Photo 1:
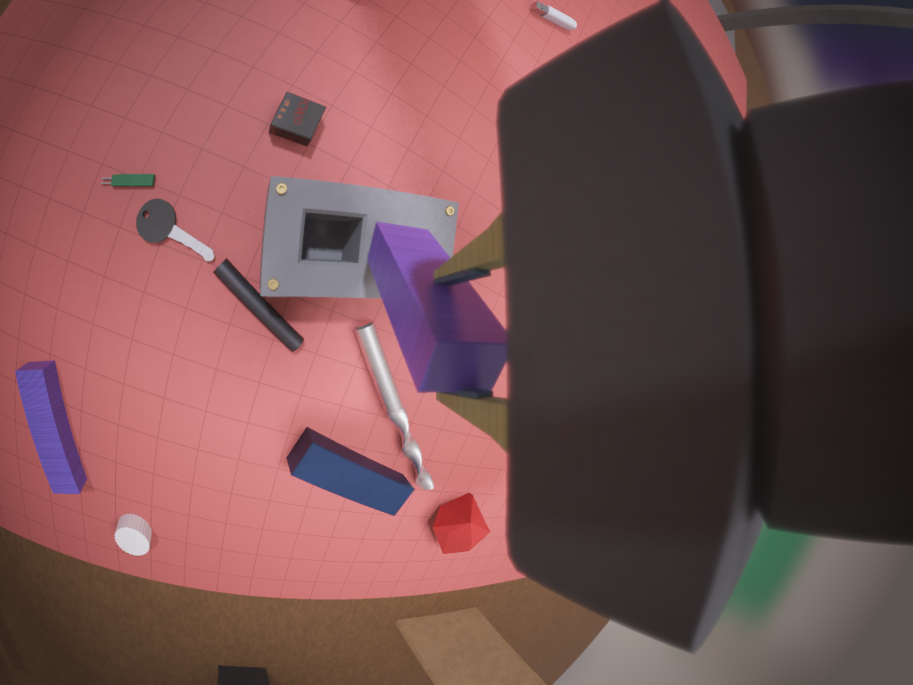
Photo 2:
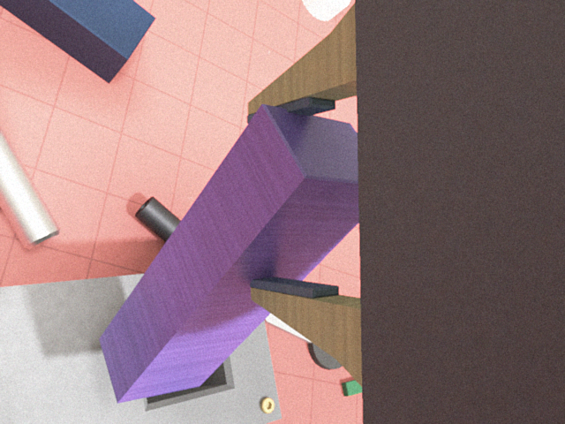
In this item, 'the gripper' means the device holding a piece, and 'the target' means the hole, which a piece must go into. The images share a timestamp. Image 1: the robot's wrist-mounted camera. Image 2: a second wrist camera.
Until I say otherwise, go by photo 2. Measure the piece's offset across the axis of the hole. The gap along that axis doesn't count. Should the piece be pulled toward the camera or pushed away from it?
pushed
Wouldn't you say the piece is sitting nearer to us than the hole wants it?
Yes
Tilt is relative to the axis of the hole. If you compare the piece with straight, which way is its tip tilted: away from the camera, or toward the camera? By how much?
Toward the camera, 5 degrees
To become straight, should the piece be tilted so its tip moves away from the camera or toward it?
It should be tilted so its tip moves away from the camera.
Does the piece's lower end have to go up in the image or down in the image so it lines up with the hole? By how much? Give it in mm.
Up, 0.1 mm
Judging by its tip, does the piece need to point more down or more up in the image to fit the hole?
up
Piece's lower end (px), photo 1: [397, 243]
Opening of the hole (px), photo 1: [333, 238]
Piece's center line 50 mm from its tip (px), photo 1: [433, 308]
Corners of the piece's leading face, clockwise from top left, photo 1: [375, 221], [427, 229], [417, 264], [367, 258]
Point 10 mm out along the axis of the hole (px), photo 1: [337, 237]
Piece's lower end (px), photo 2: [149, 364]
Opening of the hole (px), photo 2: [186, 357]
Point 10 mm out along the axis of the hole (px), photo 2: [202, 354]
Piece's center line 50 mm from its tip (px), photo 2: [249, 243]
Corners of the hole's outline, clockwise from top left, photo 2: [139, 328], [218, 316], [229, 384], [149, 404]
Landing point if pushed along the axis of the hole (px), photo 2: [115, 369]
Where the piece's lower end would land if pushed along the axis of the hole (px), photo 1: [378, 243]
